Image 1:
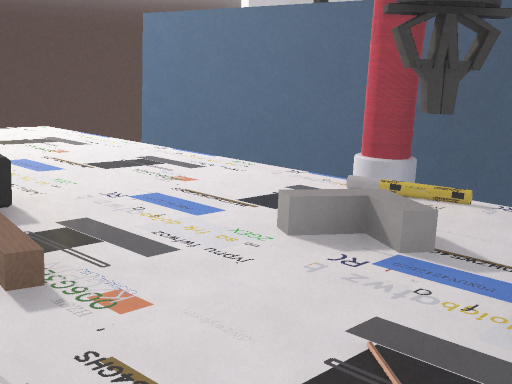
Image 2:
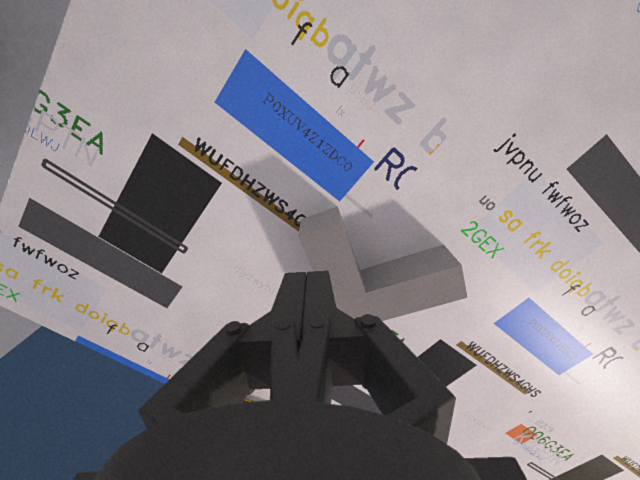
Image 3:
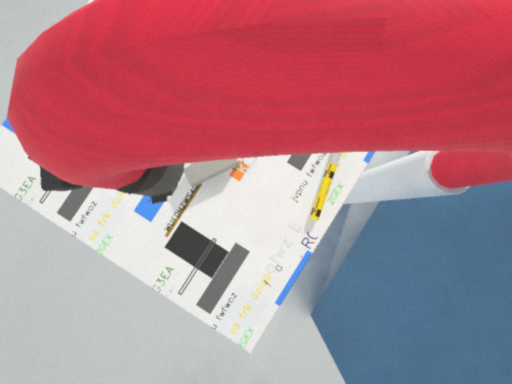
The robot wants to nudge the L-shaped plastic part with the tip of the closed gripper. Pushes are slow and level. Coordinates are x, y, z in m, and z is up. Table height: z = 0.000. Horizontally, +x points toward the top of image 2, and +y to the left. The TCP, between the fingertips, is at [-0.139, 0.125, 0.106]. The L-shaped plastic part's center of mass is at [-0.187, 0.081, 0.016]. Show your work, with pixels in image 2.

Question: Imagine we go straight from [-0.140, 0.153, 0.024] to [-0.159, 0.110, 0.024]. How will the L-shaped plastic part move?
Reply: Center of mass: [370, 276]
Path: [271, 223] to [334, 247]
Looking along the push, its line passes 0.015 m left of the center of mass.
Pushing on the left turns it clockwise.
Answer: It slides, and turns clockwise by about 20° (seen from above).
